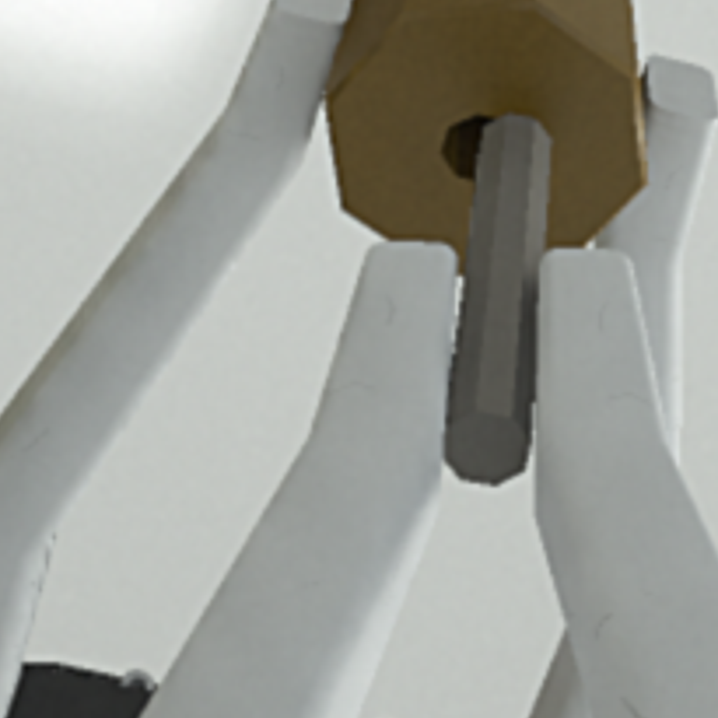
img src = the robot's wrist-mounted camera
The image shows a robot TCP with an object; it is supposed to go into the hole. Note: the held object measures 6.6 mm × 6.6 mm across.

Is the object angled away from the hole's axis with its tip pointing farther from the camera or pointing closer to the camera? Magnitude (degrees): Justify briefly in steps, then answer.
Tip at [515, 145]
30 mm back along its center line: [492, 383]
If it were straight, that would be at [505, 387]
The difference has a component of 3.5 px closer to the camera
At about 10.31 px/mm, that's 3.5 / 10.31 = 0.3 mm
Its tail end leans asin(0.3 / 30) = 1° that way, so its tip points farther from the camera
=> farther, 1°
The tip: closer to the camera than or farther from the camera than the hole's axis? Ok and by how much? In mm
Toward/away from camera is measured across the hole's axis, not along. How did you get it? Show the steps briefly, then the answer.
Tip at [515, 145], hole at [481, 149]
Gap along the axis ≈ 1.5 mm
Pushed straight in, it lands at [515, 135]
Its miss has a component of 15.6 px closer to the camera
Scale that way ≈ 8.72 px/mm
Offset = 15.6 / 8.72 = 1.8 mm
=> closer, 1.8 mm
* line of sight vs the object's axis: 36°
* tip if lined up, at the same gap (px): [480, 159]
